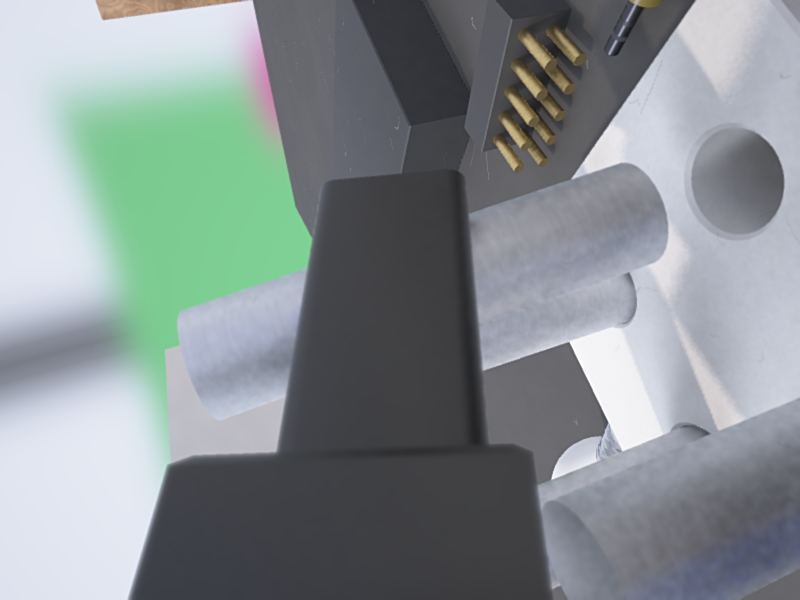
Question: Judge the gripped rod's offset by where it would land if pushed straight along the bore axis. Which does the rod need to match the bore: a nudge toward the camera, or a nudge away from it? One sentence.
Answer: It needs a nudge toward the camera.
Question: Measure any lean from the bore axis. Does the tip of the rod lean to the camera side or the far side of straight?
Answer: It leans to the camera side, by 8°.
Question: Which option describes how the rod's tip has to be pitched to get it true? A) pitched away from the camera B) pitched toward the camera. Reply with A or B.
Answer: A
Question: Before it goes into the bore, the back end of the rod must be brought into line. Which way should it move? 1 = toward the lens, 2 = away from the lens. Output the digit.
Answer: 1
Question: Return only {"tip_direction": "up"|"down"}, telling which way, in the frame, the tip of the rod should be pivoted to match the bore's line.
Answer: {"tip_direction": "down"}
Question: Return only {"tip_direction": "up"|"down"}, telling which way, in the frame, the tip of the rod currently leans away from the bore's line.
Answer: {"tip_direction": "up"}
